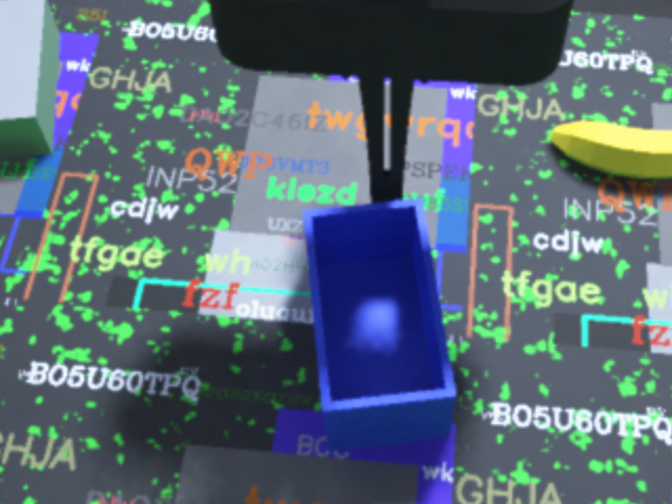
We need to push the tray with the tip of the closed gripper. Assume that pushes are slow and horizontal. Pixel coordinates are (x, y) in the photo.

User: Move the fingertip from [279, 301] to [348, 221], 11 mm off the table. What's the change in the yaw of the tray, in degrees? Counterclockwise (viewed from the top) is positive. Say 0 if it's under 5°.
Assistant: -20
